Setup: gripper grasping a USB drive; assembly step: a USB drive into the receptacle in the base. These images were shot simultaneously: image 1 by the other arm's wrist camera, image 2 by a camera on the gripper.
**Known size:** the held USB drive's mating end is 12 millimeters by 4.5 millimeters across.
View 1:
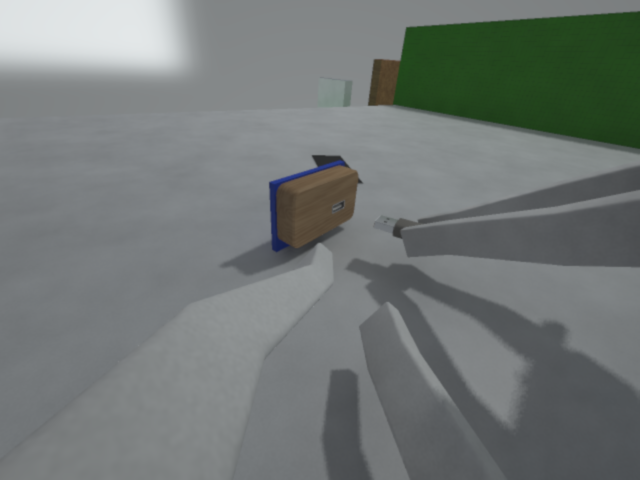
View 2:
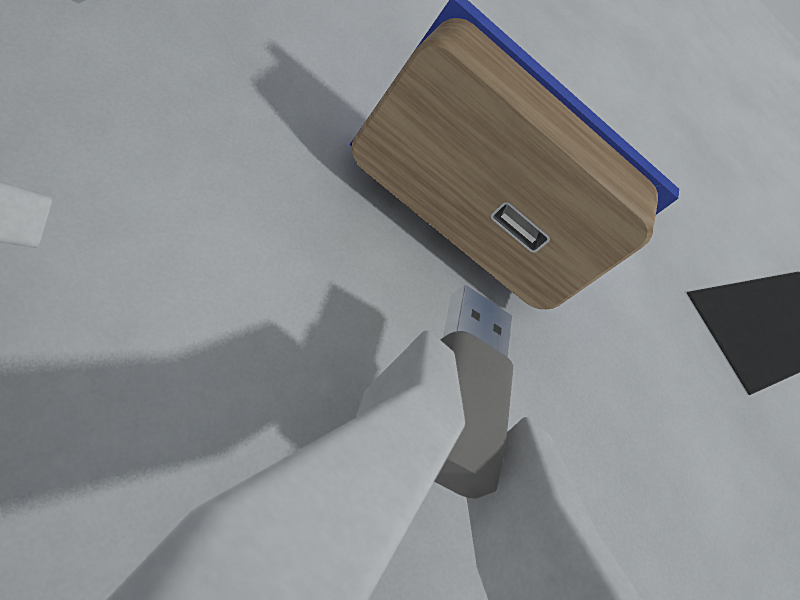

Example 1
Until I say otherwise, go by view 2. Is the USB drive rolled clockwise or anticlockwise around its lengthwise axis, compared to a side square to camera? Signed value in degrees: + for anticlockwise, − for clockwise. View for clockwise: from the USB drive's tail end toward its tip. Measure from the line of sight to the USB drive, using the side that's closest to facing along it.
-36

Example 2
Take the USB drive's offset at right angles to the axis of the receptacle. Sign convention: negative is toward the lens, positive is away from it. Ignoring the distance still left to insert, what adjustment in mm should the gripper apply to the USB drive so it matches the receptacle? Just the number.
2

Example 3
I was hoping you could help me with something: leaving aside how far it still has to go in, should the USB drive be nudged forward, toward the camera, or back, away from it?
back

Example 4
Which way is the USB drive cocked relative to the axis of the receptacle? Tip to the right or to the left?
Left

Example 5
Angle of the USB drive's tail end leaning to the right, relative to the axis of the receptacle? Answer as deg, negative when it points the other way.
+11

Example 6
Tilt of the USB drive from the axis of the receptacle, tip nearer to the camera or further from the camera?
Nearer

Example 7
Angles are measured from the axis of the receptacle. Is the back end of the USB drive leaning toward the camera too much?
No

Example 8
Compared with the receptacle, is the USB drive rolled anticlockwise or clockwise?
Clockwise
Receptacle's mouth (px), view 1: (338, 206)
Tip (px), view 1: (376, 221)
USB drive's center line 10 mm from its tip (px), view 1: (392, 225)
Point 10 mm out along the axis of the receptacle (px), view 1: (350, 211)
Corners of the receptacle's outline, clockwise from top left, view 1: (332, 206), (344, 200), (343, 207), (332, 213)
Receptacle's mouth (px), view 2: (520, 227)
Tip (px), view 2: (481, 304)
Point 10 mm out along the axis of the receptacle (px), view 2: (509, 252)
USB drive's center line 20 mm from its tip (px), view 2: (469, 391)
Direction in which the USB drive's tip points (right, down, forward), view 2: [0.19, -0.73, 0.65]
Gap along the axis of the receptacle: 31 mm
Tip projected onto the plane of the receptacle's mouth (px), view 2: (519, 219)
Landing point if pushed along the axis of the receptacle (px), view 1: (337, 205)
